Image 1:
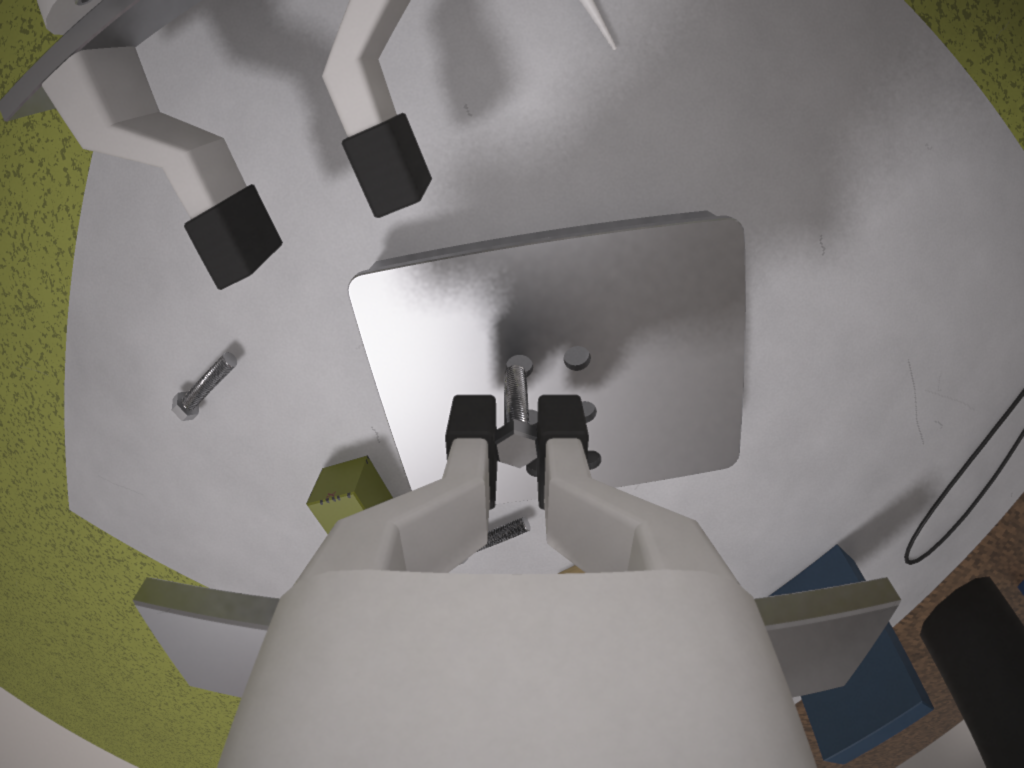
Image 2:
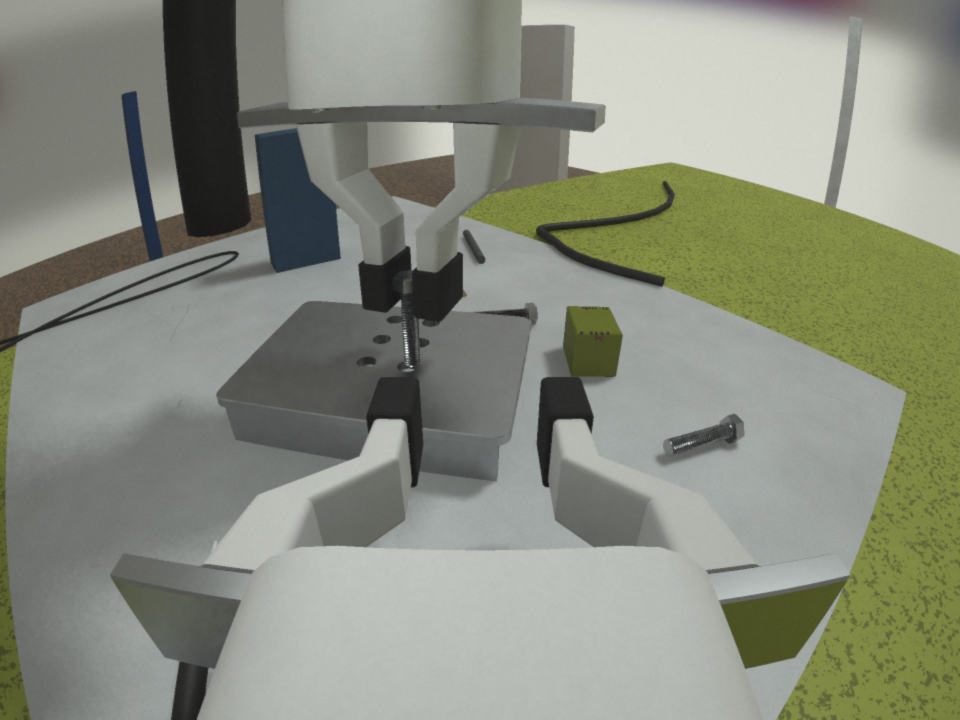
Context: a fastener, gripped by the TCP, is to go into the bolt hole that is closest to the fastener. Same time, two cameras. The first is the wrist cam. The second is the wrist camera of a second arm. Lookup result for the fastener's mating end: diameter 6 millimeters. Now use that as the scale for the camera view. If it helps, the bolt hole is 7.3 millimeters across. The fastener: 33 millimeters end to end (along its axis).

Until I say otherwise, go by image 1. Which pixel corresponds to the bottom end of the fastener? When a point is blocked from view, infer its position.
(515, 373)
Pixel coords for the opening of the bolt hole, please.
(519, 367)
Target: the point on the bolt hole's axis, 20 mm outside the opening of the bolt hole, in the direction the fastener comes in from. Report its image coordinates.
(520, 405)
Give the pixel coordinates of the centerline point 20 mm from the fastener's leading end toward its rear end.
(516, 416)
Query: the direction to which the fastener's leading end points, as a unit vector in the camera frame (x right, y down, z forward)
[-0.01, -0.51, 0.86]
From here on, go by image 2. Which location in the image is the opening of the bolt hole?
(407, 366)
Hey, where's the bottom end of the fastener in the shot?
(412, 363)
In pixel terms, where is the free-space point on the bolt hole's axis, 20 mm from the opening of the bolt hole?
(403, 315)
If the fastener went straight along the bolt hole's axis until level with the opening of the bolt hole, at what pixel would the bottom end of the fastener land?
(412, 364)
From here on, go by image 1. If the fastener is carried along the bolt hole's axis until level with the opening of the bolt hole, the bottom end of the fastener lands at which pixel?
(515, 373)
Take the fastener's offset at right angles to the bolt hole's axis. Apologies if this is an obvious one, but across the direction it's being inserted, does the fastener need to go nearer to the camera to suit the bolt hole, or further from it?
nearer
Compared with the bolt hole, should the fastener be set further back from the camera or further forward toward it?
Further forward
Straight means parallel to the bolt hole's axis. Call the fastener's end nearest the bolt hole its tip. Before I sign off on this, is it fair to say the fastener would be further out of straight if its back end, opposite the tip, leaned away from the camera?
Yes
